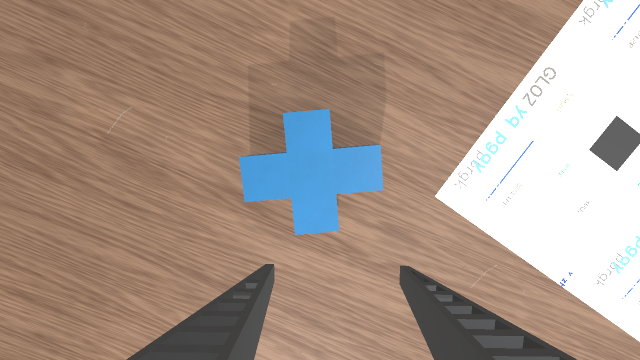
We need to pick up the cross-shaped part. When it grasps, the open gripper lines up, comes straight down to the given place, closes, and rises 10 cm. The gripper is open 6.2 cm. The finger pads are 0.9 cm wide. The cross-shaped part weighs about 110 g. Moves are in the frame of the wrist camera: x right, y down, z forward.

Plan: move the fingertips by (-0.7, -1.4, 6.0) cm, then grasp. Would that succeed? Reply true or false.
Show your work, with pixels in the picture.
Open fingertips: (277, 224) and (365, 225)
Their height above the table: 1.6 cm
Way in: clear.
The fingers overlap it by 1.3 cm from their tips.
Width at the pads: 2.9 cm
Once gripped, the pads press on it about 5° from head-on.
Weight: about 110 g
Center of mass: (312, 171), 3.8 cm horizontally from the middle of where it's gripped
The pads can hold that.
Answer: true
